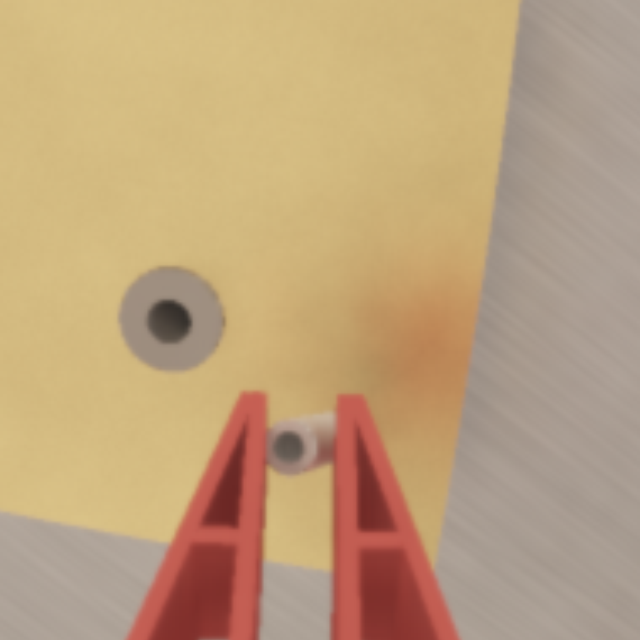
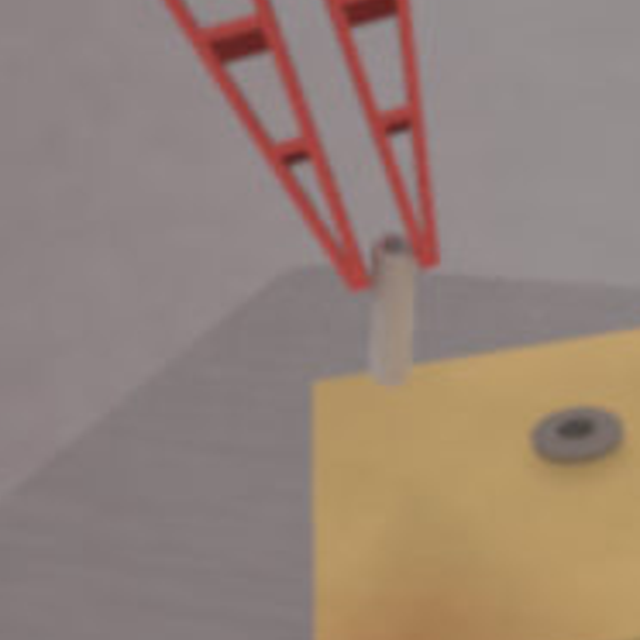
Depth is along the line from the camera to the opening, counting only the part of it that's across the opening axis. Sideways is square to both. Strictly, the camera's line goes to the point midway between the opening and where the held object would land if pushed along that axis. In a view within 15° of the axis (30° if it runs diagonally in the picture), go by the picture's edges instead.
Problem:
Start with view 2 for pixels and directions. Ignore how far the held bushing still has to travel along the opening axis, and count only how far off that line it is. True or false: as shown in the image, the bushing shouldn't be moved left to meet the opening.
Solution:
True

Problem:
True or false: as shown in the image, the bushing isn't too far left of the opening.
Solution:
False

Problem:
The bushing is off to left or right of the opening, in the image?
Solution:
Left

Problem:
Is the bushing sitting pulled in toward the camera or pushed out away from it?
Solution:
Pushed out away from the camera, 9 mm.

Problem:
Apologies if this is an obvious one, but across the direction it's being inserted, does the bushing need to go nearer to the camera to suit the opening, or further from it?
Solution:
nearer

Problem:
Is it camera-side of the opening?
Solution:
No.

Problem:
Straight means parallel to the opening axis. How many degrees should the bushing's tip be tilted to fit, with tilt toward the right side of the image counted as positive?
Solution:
11°

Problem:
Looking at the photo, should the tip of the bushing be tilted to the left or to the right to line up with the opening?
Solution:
To the right.

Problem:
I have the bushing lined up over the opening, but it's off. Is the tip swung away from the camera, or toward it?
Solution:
Away from the camera.

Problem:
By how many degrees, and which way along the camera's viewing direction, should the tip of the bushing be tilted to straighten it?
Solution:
15° toward the camera
